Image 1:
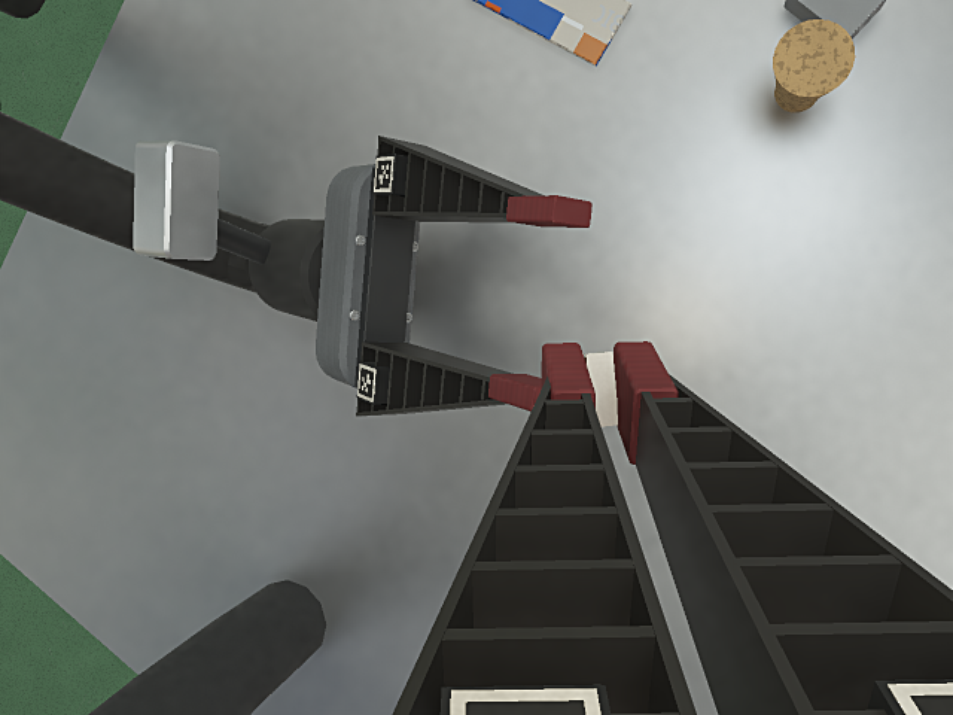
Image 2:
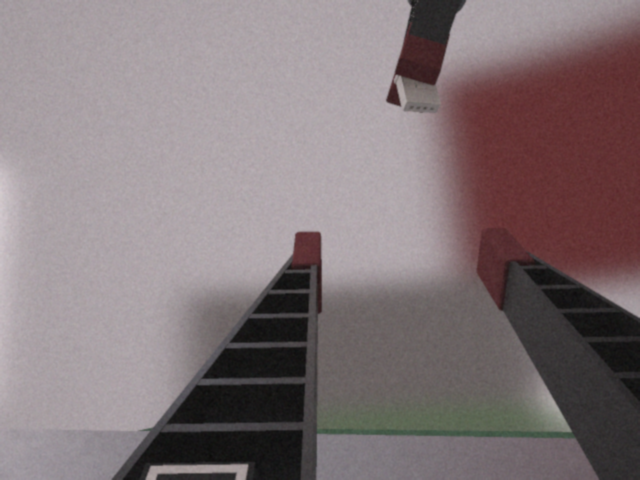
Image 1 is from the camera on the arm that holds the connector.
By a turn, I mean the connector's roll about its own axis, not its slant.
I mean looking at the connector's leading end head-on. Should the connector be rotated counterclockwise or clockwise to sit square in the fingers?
Counterclockwise
